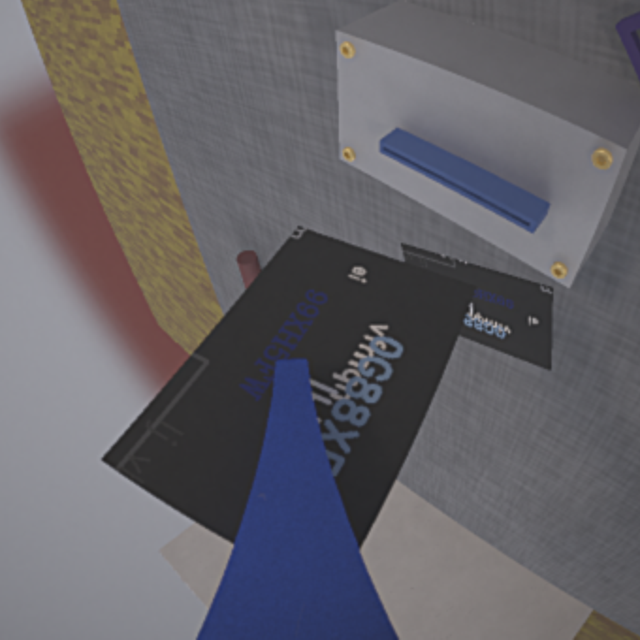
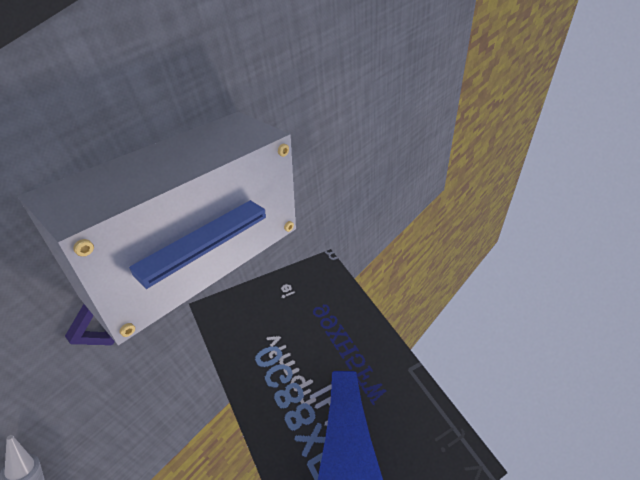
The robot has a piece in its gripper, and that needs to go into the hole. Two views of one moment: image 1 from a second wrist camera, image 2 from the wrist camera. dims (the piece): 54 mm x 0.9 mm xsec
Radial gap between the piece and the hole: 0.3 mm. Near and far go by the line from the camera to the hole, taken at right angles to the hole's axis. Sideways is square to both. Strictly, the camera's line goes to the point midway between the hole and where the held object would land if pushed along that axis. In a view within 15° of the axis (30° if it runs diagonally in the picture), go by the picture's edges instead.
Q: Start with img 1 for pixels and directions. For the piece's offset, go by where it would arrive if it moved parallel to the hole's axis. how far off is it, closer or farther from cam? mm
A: farther, 5.2 mm
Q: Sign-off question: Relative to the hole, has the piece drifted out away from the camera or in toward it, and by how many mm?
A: Out away from the camera, 5.2 mm
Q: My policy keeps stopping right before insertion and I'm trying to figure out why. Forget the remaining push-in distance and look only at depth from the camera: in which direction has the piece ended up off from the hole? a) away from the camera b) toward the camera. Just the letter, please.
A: a
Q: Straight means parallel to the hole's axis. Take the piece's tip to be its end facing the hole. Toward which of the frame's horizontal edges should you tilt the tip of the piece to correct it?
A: Toward the bottom edge
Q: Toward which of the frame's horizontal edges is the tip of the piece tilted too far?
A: Toward the top edge
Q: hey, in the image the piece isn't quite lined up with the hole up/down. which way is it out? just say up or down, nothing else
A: down
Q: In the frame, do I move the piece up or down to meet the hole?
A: up
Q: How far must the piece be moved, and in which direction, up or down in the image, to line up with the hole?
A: 1.8 mm up
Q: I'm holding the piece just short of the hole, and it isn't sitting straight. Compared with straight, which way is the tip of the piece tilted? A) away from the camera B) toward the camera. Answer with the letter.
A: A
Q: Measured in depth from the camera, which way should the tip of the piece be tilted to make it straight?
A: Toward the camera
